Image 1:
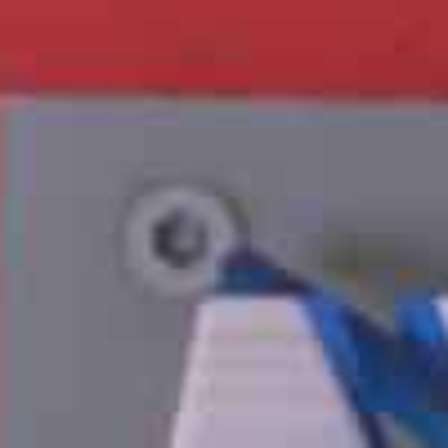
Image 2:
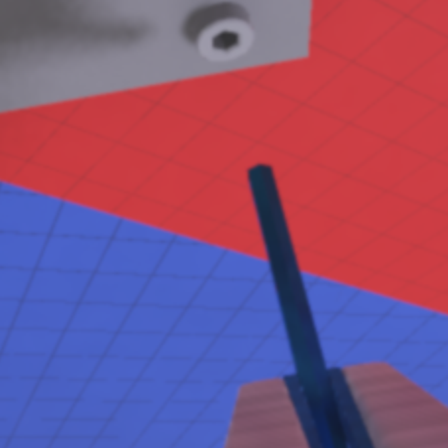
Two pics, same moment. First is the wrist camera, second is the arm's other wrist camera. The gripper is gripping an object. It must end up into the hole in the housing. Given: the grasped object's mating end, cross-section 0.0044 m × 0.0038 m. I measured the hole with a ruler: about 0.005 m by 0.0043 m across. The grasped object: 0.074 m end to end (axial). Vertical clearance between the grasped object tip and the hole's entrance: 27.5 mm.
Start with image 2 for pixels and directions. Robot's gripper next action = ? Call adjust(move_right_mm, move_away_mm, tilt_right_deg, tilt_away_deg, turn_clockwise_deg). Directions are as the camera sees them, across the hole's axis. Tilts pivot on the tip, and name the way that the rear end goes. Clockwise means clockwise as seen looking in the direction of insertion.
adjust(0.0, 0.0, 0, 2, 1)
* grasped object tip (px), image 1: (243, 274)
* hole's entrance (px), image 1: (182, 240)
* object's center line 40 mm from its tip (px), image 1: (386, 369)
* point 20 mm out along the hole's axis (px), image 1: (224, 263)
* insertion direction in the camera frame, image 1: [0.00, 0.06, 1.00]
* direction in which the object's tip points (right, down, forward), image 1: [0.00, 0.03, 1.00]
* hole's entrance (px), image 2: (225, 42)
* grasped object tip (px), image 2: (259, 170)
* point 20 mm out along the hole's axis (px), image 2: (249, 132)
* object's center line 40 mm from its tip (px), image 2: (322, 413)
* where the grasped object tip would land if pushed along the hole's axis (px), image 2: (225, 42)
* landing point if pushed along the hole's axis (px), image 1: (181, 240)

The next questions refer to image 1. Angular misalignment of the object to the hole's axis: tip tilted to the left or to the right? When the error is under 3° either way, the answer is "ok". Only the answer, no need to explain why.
ok
